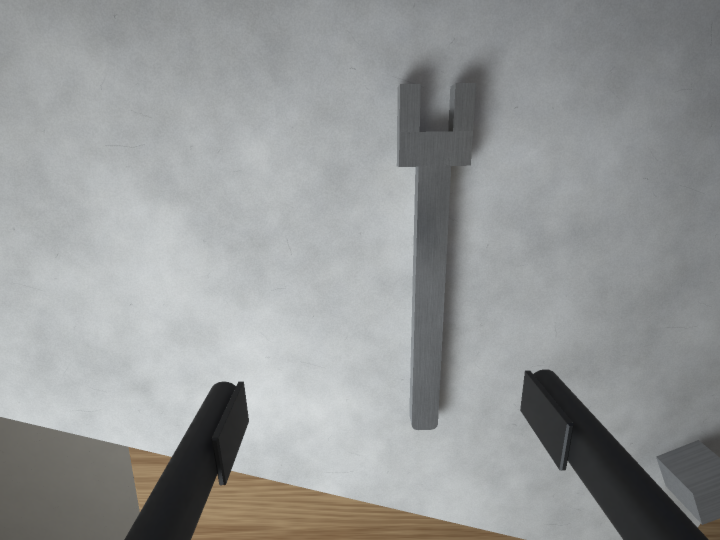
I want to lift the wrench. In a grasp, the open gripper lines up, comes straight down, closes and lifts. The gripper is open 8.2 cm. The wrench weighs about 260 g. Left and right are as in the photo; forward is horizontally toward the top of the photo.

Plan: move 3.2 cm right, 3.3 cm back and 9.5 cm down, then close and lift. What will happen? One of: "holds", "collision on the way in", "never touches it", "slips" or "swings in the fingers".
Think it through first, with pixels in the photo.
Open fingertips: (352, 344) and (497, 339)
Their height above the table: 1.2 cm
Way in: clear.
Between the pads: nothing. They close 0.2 cm short of it.
Answer: never touches it
